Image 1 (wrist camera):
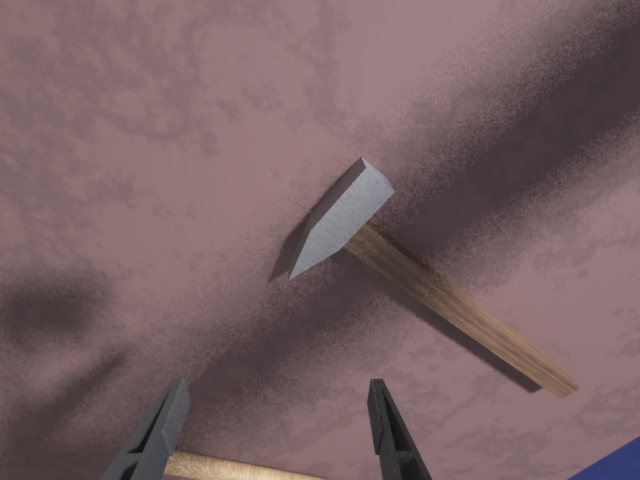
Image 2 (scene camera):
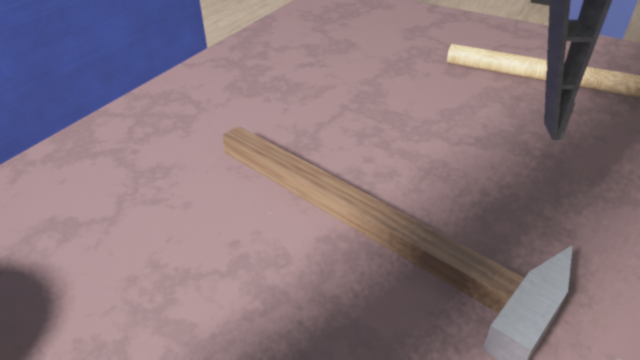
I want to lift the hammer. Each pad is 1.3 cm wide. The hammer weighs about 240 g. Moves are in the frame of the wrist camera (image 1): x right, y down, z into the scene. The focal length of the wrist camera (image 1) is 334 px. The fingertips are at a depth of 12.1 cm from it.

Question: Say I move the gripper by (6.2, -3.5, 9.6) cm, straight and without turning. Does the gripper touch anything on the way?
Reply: Yes

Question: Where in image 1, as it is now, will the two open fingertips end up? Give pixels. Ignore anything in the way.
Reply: (342, 269) and (441, 270)

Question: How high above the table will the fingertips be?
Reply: 0.3 cm

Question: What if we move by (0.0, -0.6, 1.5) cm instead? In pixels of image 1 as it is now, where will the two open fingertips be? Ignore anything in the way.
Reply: (202, 359) and (363, 359)

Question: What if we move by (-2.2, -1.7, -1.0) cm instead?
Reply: (110, 353) and (307, 354)
